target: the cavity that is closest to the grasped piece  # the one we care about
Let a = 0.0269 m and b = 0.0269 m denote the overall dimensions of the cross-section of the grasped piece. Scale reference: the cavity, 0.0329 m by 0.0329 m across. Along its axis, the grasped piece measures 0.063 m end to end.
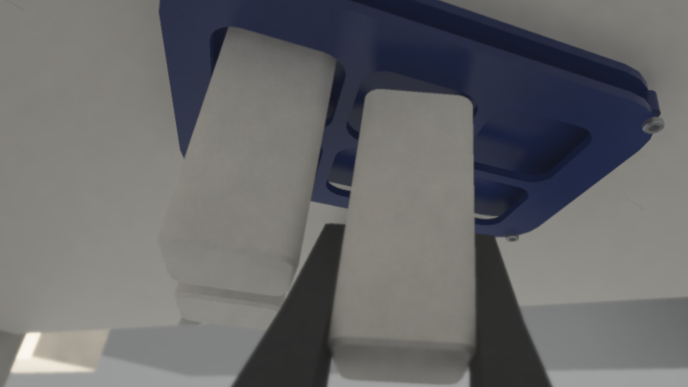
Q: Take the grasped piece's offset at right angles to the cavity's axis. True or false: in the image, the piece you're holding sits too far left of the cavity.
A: False

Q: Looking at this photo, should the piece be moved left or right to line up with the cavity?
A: It should be moved left.

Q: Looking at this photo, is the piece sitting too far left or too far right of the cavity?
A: It's sitting too far right.

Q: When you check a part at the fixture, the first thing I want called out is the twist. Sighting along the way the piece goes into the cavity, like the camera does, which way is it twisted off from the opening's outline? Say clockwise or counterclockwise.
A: counterclockwise

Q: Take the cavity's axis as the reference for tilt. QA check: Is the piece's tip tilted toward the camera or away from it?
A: The tip is tilted 5.3° away from the camera.

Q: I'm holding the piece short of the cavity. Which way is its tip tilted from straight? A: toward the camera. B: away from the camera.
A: B

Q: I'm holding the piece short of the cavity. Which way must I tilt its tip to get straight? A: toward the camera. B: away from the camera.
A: A

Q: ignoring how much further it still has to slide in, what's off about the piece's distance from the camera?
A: it's too close

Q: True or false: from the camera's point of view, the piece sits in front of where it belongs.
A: True
